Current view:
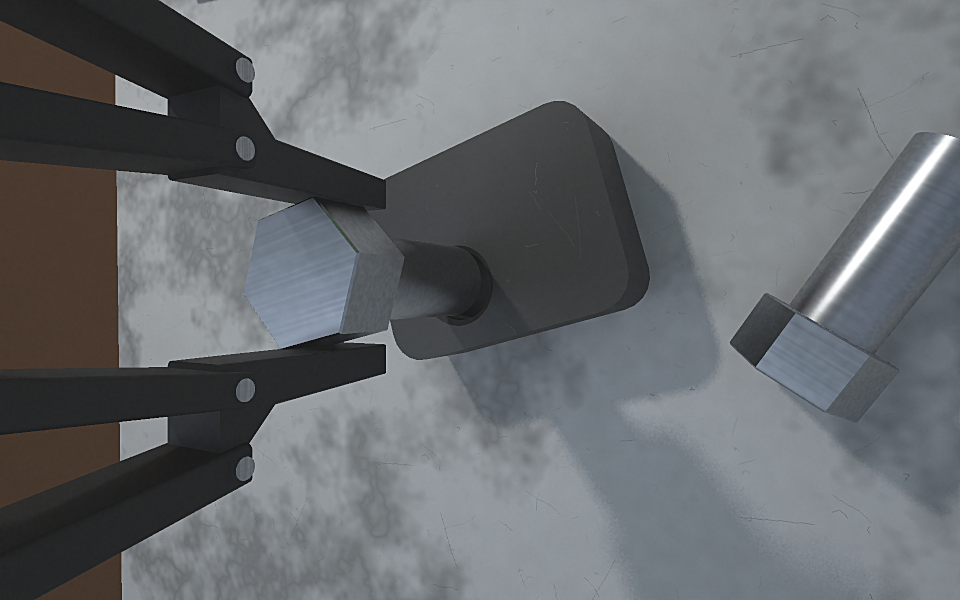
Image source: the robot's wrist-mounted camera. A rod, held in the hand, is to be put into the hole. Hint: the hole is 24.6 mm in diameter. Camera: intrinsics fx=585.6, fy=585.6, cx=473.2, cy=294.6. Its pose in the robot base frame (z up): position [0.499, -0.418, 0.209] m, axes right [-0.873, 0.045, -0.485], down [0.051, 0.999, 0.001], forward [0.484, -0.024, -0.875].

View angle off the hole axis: 31°
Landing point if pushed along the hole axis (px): (457, 281)
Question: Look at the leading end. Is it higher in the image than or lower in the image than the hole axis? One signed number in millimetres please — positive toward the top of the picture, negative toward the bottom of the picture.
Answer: 1.6
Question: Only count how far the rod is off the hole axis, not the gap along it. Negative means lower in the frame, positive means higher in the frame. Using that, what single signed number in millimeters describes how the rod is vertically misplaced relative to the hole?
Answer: +1.6 mm
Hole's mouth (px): (457, 285)
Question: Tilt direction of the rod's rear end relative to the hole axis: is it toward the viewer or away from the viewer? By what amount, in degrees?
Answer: 1° toward
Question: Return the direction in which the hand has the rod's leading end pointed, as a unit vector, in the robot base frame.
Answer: [0.02, 0.00, -1.00]
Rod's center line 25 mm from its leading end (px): (409, 279)
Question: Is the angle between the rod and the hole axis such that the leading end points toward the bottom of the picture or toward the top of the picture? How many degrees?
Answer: 0°
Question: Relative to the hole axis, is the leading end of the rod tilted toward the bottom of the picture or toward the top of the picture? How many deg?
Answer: 0°
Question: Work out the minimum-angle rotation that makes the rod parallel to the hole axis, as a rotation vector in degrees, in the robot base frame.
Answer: [0, 1, 0]
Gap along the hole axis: 5.1 mm
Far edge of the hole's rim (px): (428, 284)
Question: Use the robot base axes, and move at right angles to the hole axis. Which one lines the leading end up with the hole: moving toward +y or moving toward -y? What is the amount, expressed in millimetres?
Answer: 1.6 mm +y
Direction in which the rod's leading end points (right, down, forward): [0.47, 0.00, 0.88]
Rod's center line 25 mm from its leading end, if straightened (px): (408, 279)
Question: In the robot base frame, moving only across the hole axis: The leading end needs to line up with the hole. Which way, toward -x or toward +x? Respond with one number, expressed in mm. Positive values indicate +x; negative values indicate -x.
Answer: 0.3
